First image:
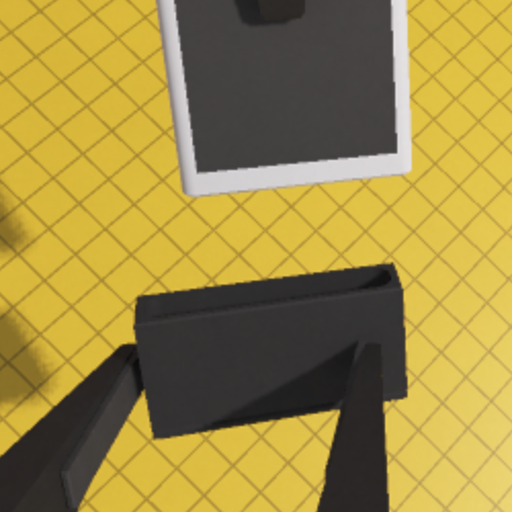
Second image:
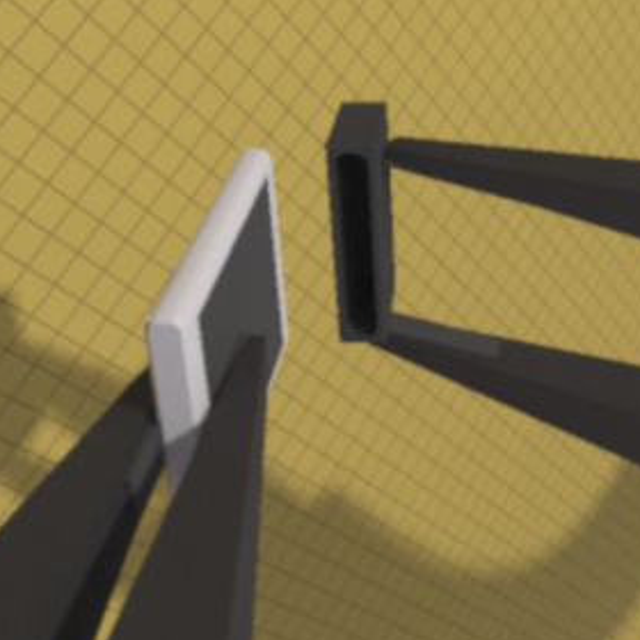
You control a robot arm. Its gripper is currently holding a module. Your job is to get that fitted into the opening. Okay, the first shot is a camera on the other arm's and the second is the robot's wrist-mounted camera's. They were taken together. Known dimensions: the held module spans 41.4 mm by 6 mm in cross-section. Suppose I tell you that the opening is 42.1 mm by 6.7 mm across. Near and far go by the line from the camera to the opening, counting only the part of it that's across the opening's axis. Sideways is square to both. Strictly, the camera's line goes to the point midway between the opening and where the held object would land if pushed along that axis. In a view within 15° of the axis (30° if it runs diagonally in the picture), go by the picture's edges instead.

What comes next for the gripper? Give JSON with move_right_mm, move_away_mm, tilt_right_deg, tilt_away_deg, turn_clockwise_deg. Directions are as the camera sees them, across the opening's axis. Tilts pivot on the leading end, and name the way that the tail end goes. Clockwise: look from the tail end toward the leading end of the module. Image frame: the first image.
{"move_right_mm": -7.0, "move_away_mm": -15.2, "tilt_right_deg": 0, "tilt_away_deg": 0, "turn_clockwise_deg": 0}
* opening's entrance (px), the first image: (270,291)
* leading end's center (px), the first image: (300,181)
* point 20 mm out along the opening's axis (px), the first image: (259,188)
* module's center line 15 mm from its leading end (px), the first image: (293,105)
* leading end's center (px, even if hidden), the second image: (264,248)
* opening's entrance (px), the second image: (356,249)
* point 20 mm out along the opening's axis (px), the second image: (342,301)
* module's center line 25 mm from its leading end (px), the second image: (234,320)
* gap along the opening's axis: 13.5 mm
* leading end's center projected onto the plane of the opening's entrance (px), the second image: (278,215)
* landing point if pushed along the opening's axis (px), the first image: (305,245)

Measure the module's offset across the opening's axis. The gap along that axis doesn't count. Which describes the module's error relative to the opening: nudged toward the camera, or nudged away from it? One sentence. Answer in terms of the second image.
It's nudged toward the camera.

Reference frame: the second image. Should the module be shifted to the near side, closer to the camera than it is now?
No
